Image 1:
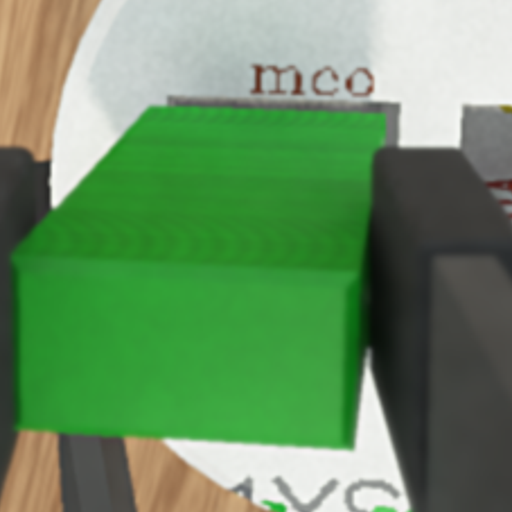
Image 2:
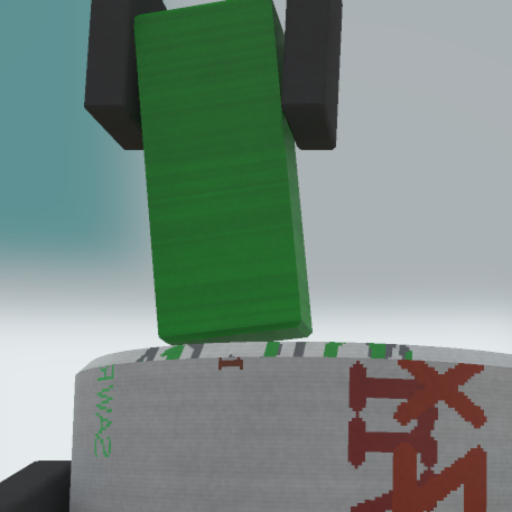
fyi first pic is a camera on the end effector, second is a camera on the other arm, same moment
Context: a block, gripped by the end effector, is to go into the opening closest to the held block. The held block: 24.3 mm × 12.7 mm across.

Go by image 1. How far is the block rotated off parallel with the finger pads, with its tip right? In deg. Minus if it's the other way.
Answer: 8
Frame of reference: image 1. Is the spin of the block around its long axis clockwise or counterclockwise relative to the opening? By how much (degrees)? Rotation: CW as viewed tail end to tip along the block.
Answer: Counterclockwise, 1 degree
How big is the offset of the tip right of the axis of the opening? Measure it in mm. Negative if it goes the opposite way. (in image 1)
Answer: -2
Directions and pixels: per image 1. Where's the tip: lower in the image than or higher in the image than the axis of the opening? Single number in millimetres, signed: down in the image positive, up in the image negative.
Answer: -1
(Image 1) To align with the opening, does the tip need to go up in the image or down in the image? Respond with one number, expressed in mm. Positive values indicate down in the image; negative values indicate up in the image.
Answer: 1
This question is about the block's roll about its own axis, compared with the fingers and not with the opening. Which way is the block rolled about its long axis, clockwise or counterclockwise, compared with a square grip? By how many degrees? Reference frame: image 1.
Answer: Clockwise, 1 degree
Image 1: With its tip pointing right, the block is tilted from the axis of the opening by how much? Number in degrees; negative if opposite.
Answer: 7
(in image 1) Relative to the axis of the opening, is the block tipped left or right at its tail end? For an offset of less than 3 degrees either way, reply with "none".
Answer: Left
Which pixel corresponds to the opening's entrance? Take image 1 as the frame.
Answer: (281, 160)
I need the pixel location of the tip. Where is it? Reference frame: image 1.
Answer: (266, 168)
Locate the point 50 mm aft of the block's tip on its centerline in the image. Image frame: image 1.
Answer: (196, 321)
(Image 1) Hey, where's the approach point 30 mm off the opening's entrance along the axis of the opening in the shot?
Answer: (289, 234)
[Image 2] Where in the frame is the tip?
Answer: (238, 340)
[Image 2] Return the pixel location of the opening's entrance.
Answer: (246, 378)
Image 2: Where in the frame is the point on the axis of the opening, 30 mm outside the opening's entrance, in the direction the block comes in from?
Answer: (251, 206)
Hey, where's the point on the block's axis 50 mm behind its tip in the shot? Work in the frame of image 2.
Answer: (214, 63)
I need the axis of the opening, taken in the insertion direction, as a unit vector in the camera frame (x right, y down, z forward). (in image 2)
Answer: [-0.02, 1.00, -0.07]
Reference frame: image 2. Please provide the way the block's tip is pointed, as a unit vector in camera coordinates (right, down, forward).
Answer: [0.10, 0.99, -0.08]
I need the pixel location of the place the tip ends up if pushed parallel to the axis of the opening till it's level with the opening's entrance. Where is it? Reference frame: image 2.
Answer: (237, 378)
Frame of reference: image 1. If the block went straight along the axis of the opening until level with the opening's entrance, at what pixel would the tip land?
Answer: (265, 154)
